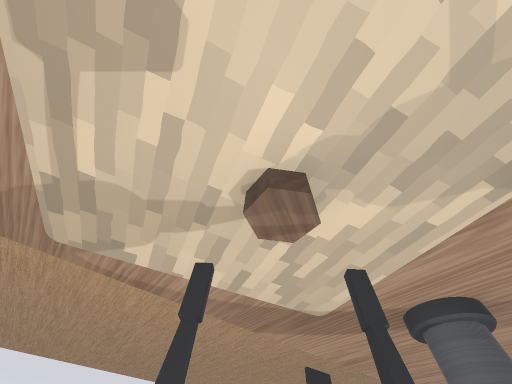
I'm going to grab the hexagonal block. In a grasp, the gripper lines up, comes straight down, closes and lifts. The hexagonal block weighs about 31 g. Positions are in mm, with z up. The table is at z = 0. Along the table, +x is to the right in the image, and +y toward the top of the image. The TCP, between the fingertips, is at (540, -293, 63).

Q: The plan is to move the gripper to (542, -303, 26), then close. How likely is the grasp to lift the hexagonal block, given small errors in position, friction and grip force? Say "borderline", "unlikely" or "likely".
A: borderline

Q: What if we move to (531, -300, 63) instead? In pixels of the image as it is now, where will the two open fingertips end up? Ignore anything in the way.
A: (202, 273) and (327, 279)

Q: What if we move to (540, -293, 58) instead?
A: (215, 259) and (342, 265)

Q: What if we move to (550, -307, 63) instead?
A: (234, 280) and (357, 286)

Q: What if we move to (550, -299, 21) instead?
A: (240, 222) and (339, 226)
